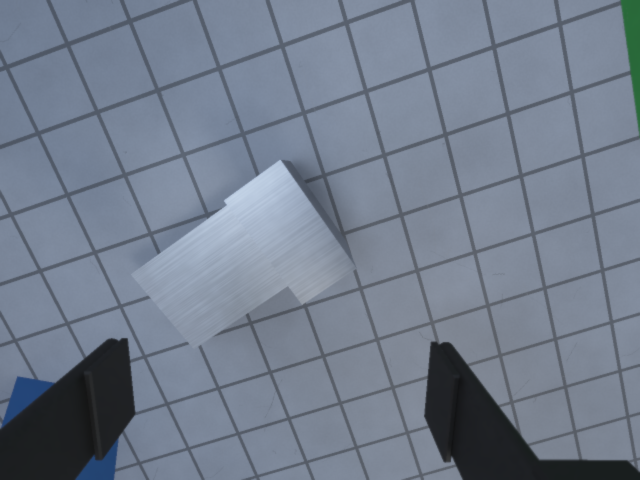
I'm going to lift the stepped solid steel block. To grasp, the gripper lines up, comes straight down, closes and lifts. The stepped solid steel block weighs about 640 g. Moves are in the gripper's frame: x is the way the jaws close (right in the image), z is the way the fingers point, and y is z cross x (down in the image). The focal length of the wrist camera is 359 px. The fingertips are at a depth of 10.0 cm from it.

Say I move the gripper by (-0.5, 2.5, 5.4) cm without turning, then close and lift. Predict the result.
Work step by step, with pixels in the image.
Open fingertips: (188, 356) and (375, 358)
Their height above the table: 2.3 cm
Way in: clear.
Between the pads: nothing. They close 1.2 cm short of it.
Answer: The fingers miss it, and close on air.

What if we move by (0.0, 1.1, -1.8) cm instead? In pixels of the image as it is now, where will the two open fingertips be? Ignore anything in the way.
(98, 464) and (446, 466)
